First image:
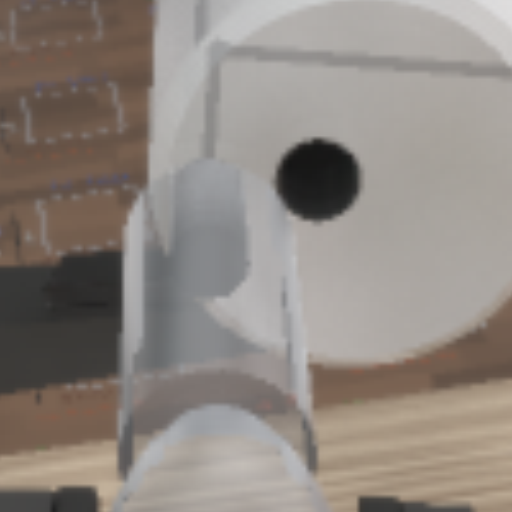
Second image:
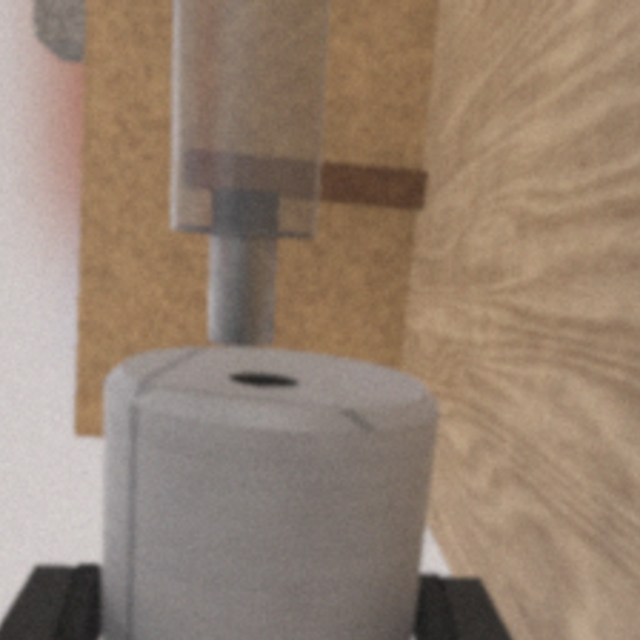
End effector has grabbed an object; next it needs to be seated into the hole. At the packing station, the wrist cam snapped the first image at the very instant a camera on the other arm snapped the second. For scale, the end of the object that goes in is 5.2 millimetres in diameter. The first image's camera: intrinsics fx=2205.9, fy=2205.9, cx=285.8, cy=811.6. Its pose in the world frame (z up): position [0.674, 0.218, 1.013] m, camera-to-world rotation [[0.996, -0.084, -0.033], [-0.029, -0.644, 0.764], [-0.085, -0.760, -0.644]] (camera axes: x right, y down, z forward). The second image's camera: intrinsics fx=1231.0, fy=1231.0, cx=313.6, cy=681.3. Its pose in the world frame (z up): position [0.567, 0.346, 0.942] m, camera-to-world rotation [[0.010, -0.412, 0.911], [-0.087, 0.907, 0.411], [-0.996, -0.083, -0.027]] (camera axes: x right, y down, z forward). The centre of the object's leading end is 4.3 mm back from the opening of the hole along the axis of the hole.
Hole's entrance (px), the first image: [318, 180]
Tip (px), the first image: [207, 193]
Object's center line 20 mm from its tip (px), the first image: [212, 322]
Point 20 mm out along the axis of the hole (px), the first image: [330, 312]
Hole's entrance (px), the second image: [264, 380]
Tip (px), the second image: [240, 342]
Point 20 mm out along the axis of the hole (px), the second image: [280, 128]
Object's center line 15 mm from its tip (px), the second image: [247, 136]
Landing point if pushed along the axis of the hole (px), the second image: [237, 396]
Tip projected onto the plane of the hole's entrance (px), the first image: [207, 167]
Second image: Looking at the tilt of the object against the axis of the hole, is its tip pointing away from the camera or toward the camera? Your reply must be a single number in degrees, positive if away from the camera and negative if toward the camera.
-1
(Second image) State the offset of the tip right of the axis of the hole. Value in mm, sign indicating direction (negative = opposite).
-2.1
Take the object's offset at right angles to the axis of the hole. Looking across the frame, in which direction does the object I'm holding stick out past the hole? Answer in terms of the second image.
To the left.
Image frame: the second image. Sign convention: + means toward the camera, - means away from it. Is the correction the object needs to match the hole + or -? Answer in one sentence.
The correction is -.
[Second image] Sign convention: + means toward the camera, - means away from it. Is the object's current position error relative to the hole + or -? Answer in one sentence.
The error is +.
